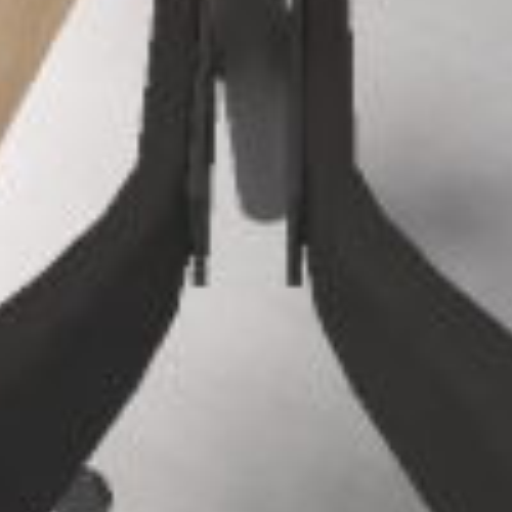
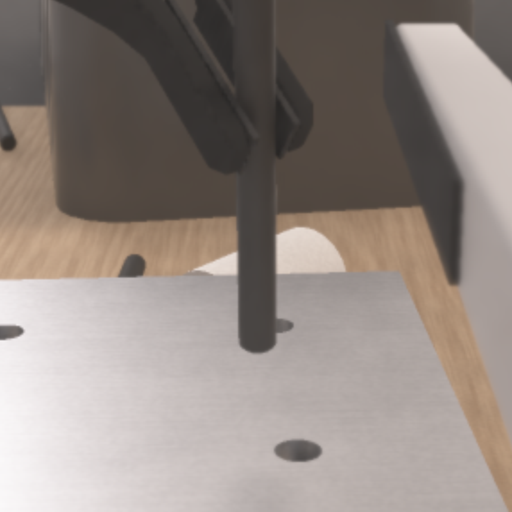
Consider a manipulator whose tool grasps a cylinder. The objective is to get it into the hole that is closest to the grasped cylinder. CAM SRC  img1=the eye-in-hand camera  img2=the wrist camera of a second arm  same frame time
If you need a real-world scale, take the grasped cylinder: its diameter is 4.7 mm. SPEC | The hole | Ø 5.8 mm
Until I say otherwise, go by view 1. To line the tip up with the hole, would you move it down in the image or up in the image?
up
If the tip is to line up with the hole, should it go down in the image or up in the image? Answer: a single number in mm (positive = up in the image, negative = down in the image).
8.6
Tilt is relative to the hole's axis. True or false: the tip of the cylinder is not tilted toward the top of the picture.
True
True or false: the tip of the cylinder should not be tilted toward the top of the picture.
False
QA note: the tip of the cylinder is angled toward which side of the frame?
Left
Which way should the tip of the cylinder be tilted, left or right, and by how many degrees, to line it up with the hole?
Right, 9 degrees
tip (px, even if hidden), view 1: [266, 198]
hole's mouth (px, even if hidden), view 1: [287, 106]
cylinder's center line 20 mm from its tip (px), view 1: [258, 109]
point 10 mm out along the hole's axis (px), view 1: [264, 92]
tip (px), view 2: [257, 344]
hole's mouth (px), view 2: [298, 450]
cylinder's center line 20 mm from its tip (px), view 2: [256, 209]
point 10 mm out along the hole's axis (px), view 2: [297, 370]
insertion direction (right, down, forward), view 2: [0.01, 0.99, 0.13]
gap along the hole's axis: 10.2 mm
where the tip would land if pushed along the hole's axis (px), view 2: [258, 423]
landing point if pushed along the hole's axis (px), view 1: [289, 205]
